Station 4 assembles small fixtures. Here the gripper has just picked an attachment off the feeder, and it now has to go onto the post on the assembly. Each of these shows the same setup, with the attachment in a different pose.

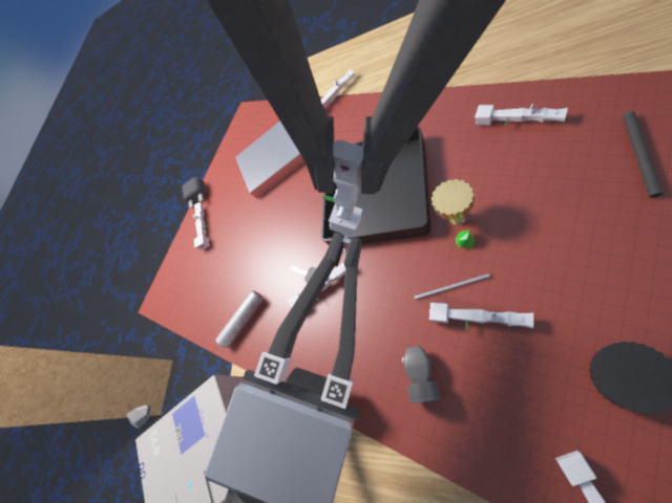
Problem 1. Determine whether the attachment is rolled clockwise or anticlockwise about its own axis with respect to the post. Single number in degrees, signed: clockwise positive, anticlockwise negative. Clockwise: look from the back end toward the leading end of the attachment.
2.1
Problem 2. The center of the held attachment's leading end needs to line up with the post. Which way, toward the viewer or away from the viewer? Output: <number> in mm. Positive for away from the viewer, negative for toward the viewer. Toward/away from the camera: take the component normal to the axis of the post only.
1.2
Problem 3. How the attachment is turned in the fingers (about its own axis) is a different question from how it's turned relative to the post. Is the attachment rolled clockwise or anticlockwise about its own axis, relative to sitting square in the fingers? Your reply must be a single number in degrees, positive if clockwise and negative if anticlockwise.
17.1
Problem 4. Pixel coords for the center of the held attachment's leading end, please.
[345, 223]

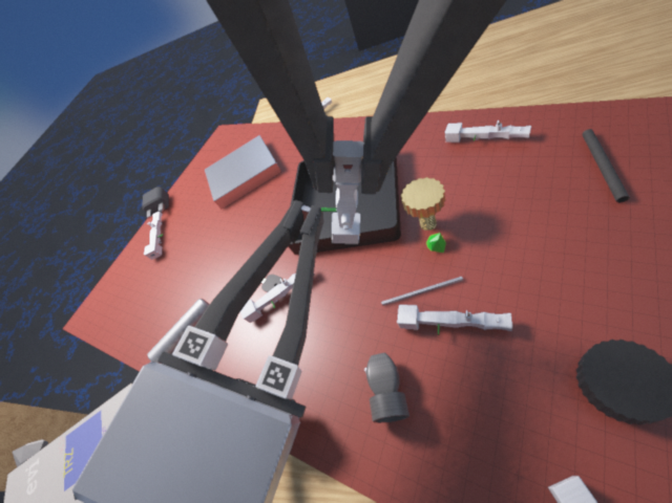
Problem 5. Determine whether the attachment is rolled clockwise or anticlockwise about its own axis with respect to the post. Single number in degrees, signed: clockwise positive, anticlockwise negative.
-16.5
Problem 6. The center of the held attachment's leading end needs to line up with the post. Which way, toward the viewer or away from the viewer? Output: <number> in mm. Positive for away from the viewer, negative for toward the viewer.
22.6
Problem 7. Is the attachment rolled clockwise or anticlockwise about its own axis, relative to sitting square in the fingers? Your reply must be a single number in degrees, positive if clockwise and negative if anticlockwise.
0.0
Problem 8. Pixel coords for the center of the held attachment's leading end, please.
[345, 233]
